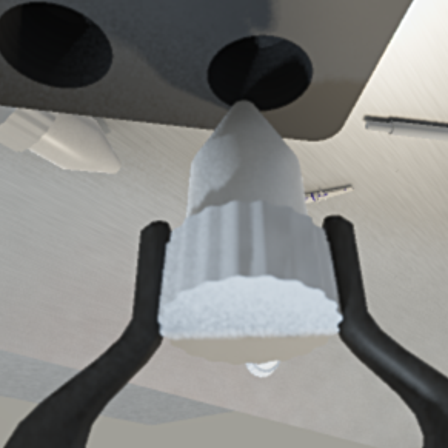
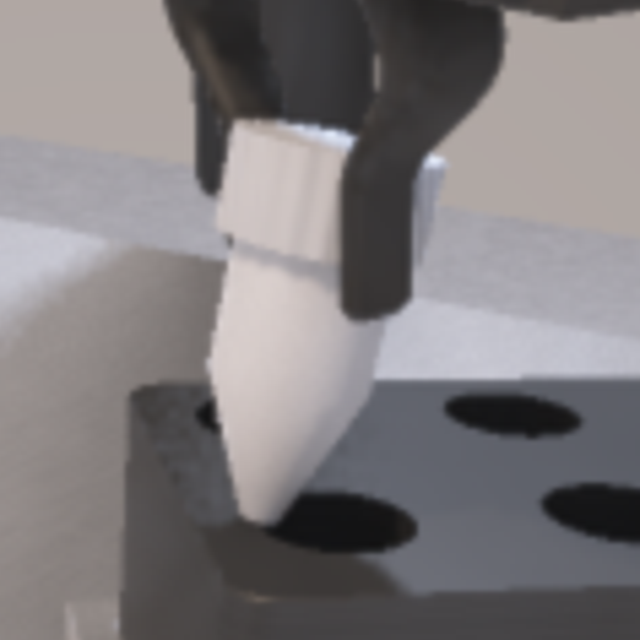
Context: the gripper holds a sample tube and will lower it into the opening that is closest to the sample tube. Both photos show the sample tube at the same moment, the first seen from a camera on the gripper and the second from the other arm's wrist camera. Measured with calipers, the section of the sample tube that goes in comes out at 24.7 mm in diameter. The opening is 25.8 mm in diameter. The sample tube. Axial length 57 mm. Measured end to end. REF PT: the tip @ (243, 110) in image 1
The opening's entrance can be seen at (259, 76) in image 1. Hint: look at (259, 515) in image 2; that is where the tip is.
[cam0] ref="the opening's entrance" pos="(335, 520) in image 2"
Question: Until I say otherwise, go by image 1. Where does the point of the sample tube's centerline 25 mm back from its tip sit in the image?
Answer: (245, 182)
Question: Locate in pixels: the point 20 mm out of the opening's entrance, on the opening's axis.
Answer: (264, 141)
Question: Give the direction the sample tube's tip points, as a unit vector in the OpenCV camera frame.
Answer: [-0.01, -0.65, 0.76]
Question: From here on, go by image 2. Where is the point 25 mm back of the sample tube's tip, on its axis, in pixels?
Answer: (292, 361)
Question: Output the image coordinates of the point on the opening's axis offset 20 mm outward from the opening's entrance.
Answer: (348, 399)
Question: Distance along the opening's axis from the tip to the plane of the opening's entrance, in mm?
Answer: 0.6 mm
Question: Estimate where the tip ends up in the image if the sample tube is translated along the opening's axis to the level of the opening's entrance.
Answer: (259, 519)
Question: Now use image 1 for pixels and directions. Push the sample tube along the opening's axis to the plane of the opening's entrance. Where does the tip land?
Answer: (243, 108)
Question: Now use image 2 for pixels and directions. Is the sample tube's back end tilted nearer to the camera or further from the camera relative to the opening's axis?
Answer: Further
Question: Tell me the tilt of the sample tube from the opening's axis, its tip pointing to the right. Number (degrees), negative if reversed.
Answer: -7.1
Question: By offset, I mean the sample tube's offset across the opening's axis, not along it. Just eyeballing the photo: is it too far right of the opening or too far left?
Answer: It's too far left.
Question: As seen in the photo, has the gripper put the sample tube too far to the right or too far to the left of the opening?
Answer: It has put it too far to the left.
